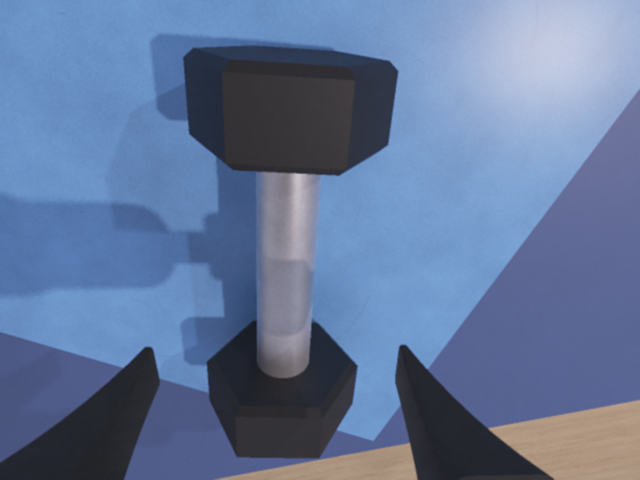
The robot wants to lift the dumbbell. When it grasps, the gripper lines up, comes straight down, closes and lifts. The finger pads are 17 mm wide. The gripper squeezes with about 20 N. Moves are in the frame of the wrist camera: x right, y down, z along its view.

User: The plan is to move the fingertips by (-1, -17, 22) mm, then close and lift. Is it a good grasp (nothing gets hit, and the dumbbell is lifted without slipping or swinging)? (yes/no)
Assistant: no

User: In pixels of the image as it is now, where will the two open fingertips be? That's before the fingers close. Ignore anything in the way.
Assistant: (177, 301) and (384, 300)

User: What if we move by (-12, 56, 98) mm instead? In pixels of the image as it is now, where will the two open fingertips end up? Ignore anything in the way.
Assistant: (202, 416) and (343, 414)

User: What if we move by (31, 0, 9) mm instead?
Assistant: (255, 357) and (479, 355)

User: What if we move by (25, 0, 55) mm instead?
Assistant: (257, 329) and (429, 328)

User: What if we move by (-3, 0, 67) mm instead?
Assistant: (202, 324) and (365, 323)

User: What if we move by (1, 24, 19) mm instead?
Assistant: (179, 414) and (391, 412)
